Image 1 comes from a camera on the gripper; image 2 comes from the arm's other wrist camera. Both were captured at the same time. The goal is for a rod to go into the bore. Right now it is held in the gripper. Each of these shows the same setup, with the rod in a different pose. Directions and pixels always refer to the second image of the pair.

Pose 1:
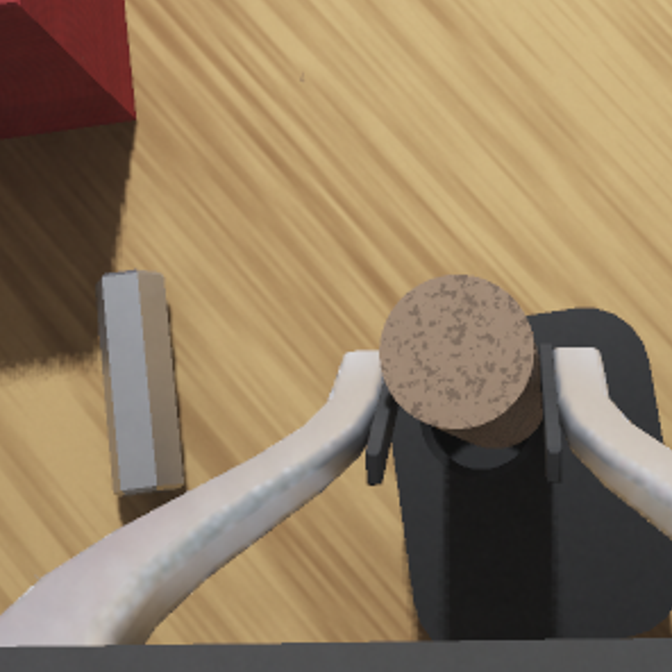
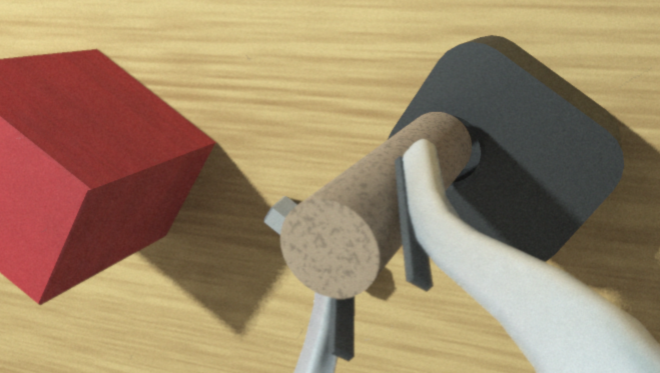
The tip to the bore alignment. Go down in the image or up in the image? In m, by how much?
down, 0.004 m
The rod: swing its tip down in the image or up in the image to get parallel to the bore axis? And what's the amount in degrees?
down, 2 degrees

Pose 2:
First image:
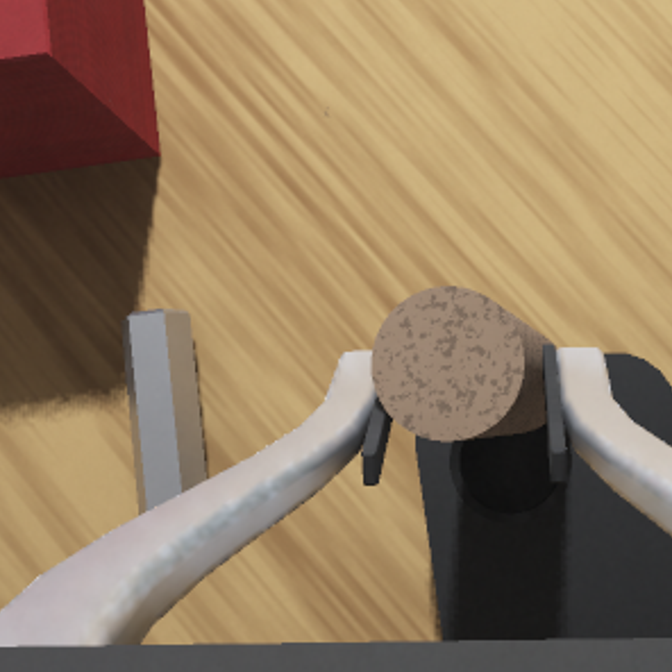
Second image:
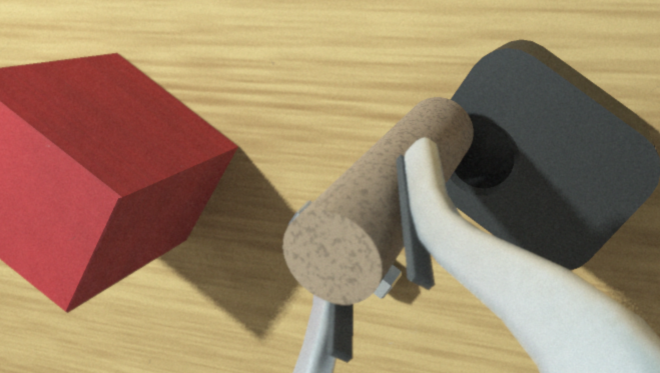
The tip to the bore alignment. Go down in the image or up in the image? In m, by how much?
down, 0.010 m
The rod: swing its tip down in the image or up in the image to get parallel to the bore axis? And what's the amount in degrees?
down, 7 degrees

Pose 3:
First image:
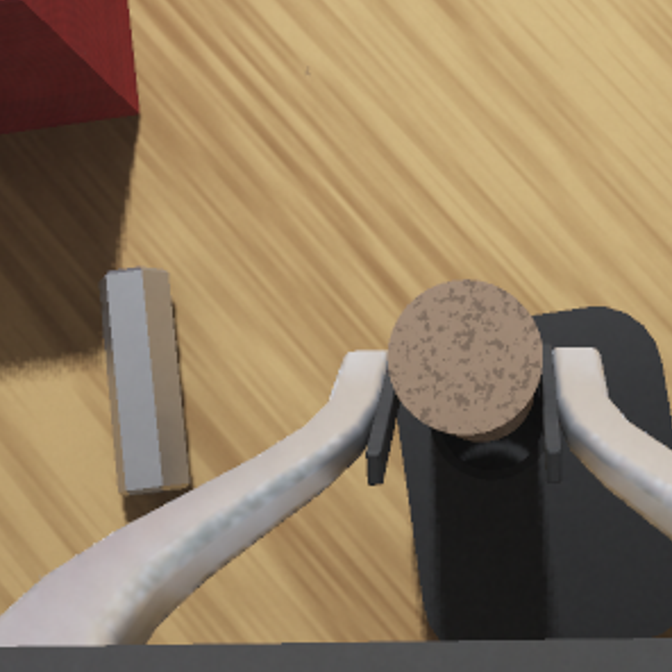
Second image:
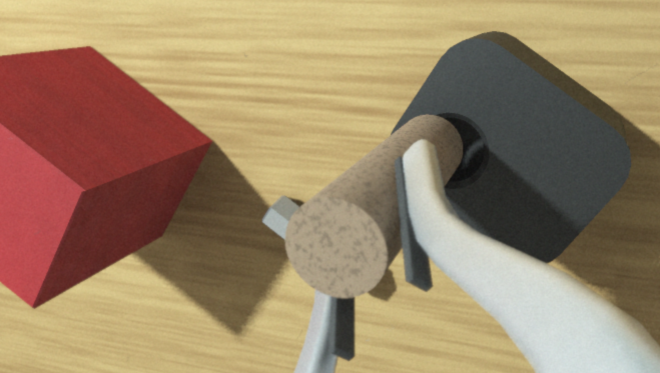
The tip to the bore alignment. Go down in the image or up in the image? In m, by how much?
down, 0.002 m
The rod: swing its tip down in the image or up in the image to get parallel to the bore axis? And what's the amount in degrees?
down, 1 degree

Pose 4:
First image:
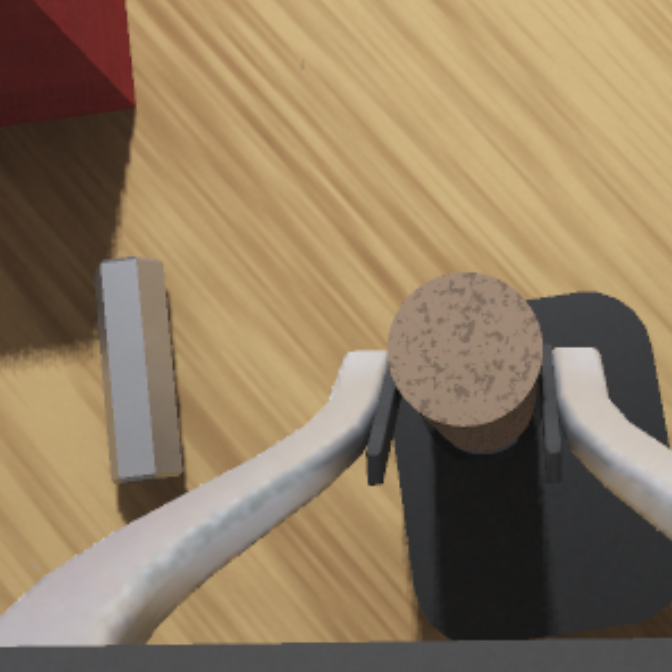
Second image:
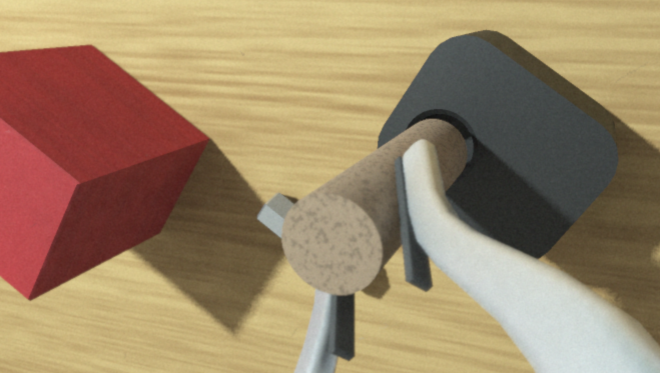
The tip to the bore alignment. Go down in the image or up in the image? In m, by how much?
0.000 m
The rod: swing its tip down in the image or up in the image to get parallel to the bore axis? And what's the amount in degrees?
0 degrees

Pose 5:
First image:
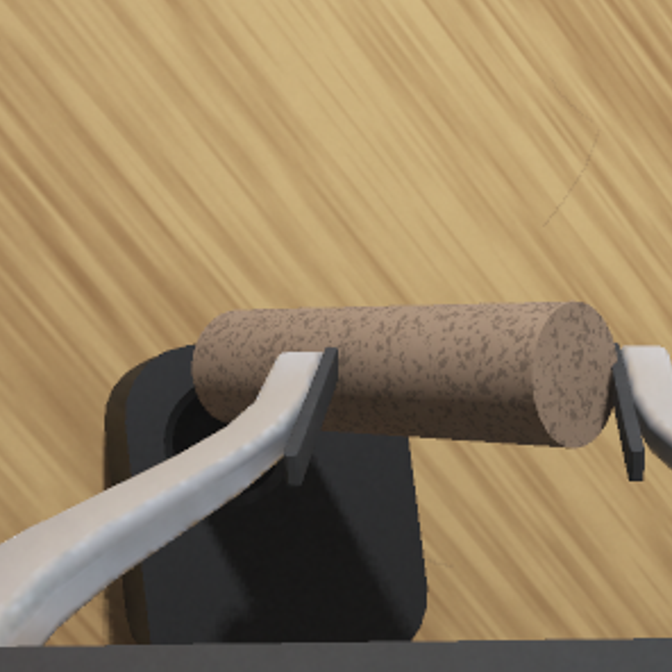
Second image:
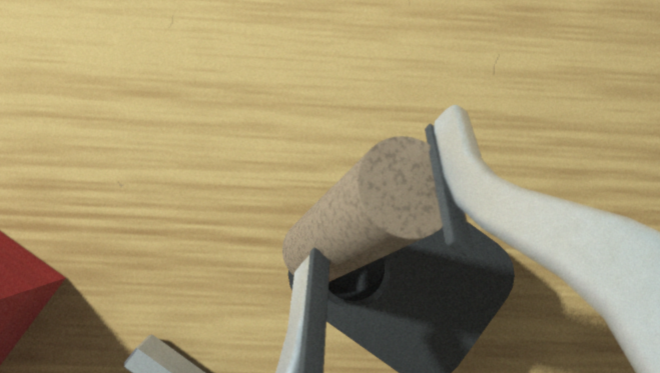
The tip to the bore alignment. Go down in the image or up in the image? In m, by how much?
down, 0.008 m
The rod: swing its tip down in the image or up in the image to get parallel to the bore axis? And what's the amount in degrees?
up, 17 degrees
